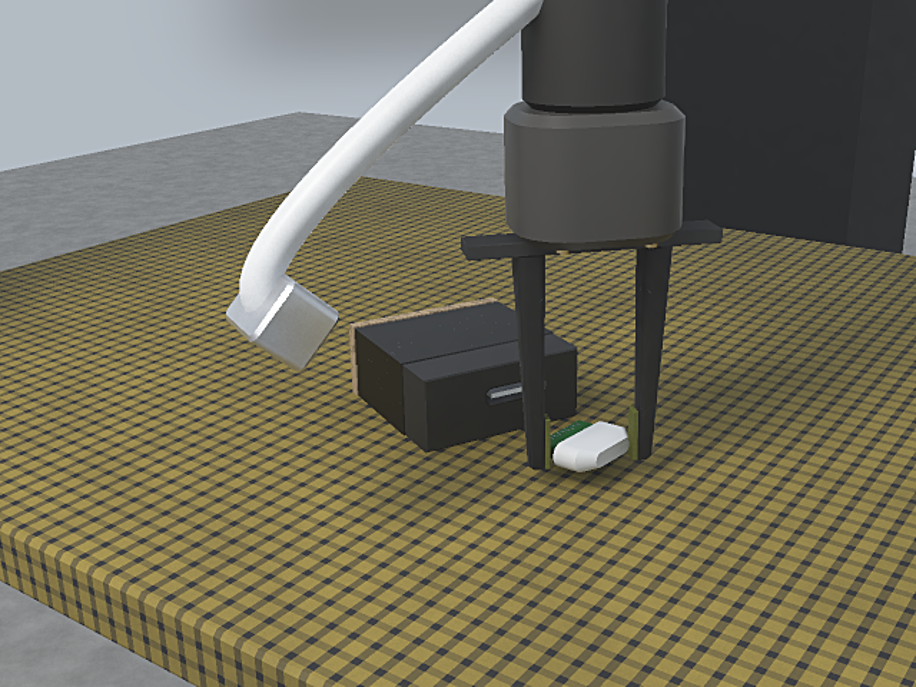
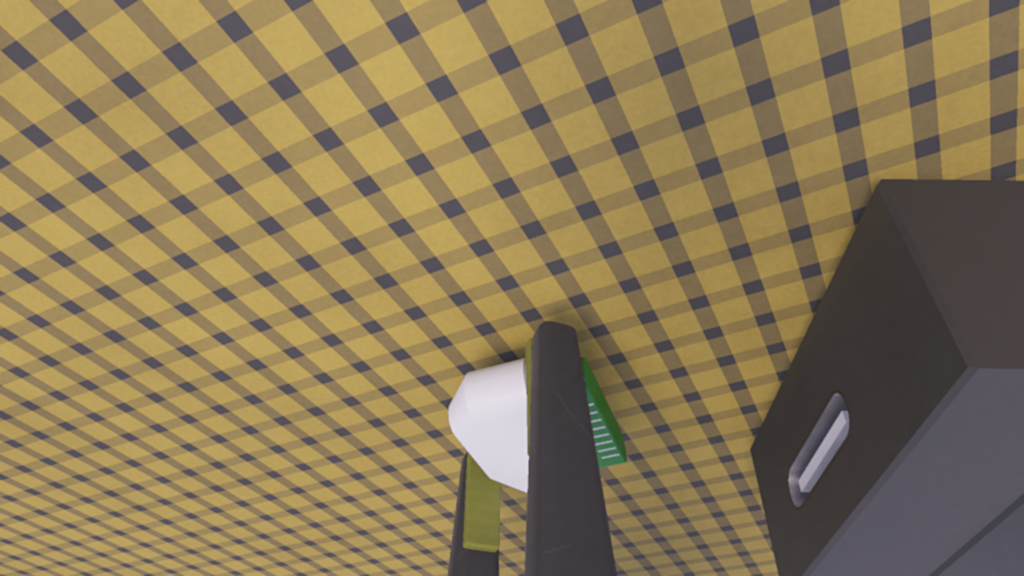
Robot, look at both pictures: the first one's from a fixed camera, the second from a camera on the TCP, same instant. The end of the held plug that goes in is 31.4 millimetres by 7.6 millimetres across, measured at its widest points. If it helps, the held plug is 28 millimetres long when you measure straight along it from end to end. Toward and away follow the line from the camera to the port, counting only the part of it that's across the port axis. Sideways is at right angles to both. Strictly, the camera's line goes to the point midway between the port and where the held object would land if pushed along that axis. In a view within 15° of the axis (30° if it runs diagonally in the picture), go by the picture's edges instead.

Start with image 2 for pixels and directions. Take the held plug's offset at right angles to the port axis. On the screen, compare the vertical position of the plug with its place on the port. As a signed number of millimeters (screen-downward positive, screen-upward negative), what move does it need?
+6.8 mm

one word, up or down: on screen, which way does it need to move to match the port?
down

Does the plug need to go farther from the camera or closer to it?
Closer to the camera, by 4.5 mm.

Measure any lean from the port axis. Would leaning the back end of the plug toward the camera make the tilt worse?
No

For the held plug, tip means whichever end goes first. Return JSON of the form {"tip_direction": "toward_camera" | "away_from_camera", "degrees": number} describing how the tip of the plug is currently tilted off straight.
{"tip_direction": "toward_camera", "degrees": 15.6}

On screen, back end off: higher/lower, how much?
Lower, 12.9°

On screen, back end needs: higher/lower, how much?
Higher, 12.9°

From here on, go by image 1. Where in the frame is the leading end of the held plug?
(560, 437)

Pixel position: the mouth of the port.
(516, 391)

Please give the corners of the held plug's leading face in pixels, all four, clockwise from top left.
(537, 441), (581, 418), (582, 433), (538, 457)

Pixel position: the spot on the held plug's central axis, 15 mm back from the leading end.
(588, 445)

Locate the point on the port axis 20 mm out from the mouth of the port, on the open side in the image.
(539, 406)

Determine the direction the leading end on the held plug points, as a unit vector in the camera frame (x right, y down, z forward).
[-0.74, -0.17, 0.65]

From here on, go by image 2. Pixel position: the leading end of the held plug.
(607, 412)

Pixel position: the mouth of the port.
(815, 453)

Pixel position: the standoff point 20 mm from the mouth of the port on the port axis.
(704, 451)

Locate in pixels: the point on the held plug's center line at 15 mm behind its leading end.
(532, 429)

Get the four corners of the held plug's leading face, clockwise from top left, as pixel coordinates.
(582, 349), (623, 435), (628, 468), (586, 384)

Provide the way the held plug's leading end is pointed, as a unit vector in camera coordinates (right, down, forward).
[0.94, -0.26, -0.23]

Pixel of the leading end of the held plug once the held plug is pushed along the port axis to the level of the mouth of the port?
(803, 416)

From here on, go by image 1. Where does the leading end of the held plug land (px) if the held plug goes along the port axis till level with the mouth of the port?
(517, 407)

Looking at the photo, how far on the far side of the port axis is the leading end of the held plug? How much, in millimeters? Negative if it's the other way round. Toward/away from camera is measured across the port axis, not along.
+5.5
